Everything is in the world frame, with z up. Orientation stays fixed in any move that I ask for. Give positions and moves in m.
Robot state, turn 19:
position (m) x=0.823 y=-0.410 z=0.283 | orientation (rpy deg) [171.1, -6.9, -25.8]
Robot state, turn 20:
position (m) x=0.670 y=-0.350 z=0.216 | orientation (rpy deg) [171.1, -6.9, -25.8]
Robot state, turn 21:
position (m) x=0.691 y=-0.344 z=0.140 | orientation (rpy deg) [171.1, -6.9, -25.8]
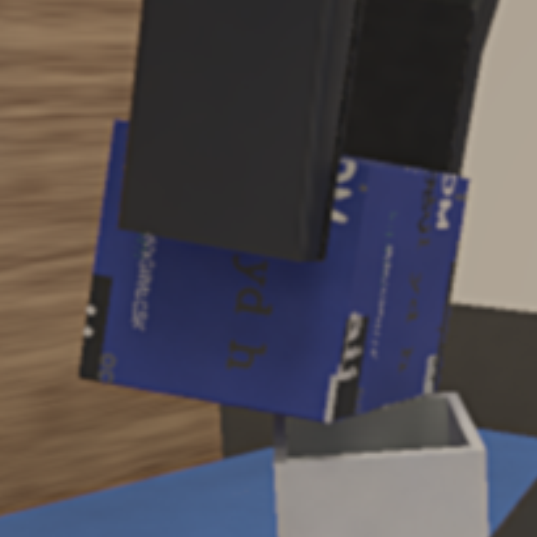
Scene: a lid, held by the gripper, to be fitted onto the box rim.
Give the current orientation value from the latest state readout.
[171.1, -6.9, -25.8]
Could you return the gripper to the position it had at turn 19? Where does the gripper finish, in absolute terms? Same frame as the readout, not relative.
x=0.823 y=-0.410 z=0.283
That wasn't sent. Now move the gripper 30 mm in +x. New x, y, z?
x=0.721 y=-0.344 z=0.140
